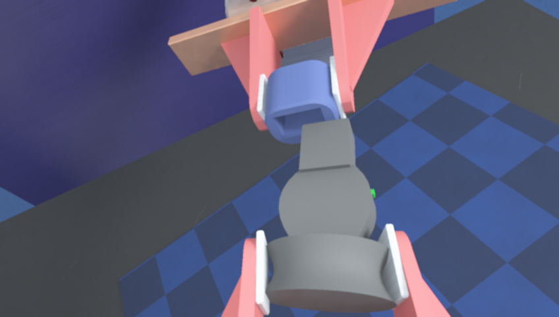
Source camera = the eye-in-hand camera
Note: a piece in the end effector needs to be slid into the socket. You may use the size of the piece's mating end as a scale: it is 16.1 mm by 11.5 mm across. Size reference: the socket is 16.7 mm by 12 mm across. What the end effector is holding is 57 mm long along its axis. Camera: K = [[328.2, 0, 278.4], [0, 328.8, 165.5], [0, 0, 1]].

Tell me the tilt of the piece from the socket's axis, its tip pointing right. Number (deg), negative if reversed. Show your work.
Tip at [328, 130]
50 mm back along its center line: [326, 274]
If it were straight, that would be at [338, 274]
The difference has a component of 11.8 px left
At about 3.68 px/mm, that's 11.8 / 3.68 = 3.2 mm
Its tail end leans asin(3.2 / 50) = 4° that way, so its tip points right
Final answer: 4
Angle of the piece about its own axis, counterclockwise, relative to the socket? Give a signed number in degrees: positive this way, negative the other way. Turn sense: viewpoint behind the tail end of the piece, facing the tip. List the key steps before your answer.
Across its tip, its midline runs from [308, 133] to [350, 127]
Matched to the socket, that would run from [307, 133] to [350, 127]
So it's rolled about 1° counterclockwise
Final answer: 1
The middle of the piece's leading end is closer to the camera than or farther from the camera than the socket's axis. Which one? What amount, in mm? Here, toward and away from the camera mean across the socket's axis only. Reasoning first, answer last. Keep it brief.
Tip at [328, 130], socket at [301, 123]
Gap along the axis ≈ 0.9 mm
Pushed straight in, it lands at [328, 128]
Its miss has a component of 6.3 px farther from the camera
Scale that way ≈ 1.81 px/mm
Offset = 6.3 / 1.81 = 3.5 mm
Final answer: Farther, 3.5 mm
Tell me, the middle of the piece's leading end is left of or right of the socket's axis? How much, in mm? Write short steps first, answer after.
Tip at [328, 130], socket at [301, 123]
Gap along the axis ≈ 0.9 mm
Pushed straight in, it lands at [328, 128]
Its miss has a component of 27.1 px right
Scale that way ≈ 2.84 px/mm
Offset = 27.1 / 2.84 = 9.5 mm
Final answer: Right, 9.5 mm
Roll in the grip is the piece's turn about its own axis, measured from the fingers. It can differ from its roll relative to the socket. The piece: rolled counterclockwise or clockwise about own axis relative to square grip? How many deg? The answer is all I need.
Counterclockwise, 17 degrees
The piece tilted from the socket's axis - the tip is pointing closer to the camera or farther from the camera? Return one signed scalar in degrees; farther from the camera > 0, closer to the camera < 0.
-1
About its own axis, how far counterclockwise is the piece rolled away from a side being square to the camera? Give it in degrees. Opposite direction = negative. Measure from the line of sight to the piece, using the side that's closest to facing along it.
14
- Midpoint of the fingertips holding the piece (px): [322, 237]
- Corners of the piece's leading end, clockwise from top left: [303, 124], [347, 117], [353, 136], [312, 142]
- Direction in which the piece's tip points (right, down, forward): [0.09, -0.85, 0.52]
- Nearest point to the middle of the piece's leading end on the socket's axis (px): [301, 125]
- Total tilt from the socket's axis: 4 degrees
